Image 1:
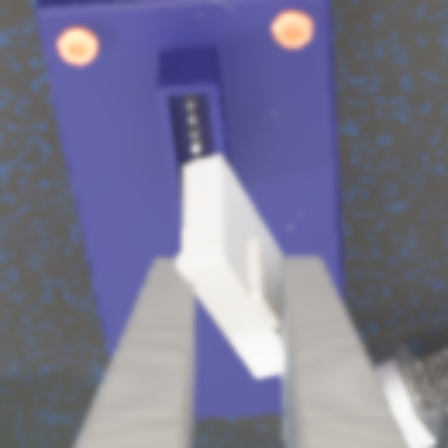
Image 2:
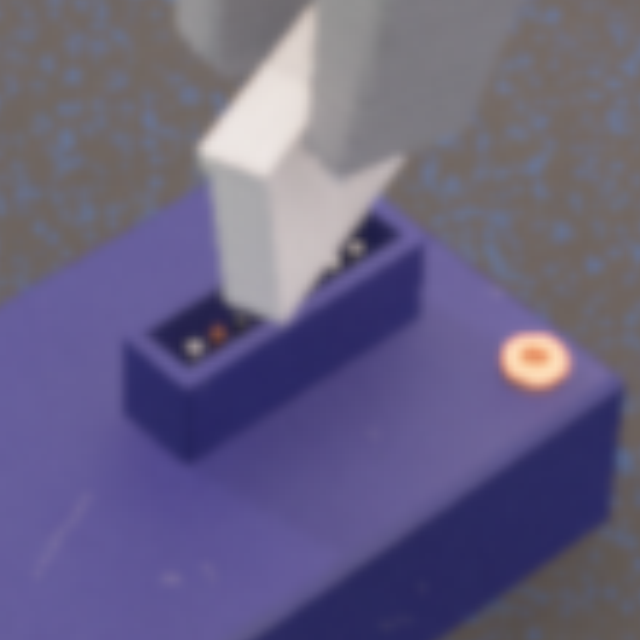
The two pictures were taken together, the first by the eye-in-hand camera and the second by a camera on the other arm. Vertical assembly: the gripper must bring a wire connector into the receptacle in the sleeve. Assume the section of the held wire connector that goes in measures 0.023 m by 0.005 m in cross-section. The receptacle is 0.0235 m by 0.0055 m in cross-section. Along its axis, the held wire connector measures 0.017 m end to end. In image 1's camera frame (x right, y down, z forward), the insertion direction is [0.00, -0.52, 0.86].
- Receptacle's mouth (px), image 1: [196, 162]
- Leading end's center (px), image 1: [238, 215]
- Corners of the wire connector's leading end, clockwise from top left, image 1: [184, 164], [221, 152], [287, 261], [253, 270]
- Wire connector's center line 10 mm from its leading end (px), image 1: [239, 273]
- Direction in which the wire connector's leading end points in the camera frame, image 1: [-0.01, -0.61, 0.79]
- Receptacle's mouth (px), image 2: [276, 283]
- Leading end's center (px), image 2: [329, 213]
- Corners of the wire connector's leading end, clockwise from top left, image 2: [372, 107], [427, 127], [283, 325], [226, 303]
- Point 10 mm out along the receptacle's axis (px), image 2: [279, 192]
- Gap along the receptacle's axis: 11.7 mm
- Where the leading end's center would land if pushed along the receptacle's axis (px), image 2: [324, 321]
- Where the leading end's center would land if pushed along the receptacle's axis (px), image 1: [237, 159]
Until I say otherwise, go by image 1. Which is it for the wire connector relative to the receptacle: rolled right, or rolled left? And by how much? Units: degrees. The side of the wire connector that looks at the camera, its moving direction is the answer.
18° left
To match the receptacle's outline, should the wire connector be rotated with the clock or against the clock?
with
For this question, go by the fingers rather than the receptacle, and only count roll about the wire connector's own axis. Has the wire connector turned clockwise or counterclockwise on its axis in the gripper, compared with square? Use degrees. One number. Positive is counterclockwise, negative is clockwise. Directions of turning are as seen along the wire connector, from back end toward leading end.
23
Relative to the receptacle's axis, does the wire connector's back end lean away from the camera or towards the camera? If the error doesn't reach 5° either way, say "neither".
Away
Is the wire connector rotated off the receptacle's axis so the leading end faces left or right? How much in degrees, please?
1° left
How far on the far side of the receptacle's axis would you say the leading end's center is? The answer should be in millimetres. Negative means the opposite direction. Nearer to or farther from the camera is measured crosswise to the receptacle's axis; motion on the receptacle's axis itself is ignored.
-0.6
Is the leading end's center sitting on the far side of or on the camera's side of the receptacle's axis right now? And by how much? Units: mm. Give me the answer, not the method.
0.6 mm to the camera's side
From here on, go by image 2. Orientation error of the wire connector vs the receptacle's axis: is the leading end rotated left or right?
Right
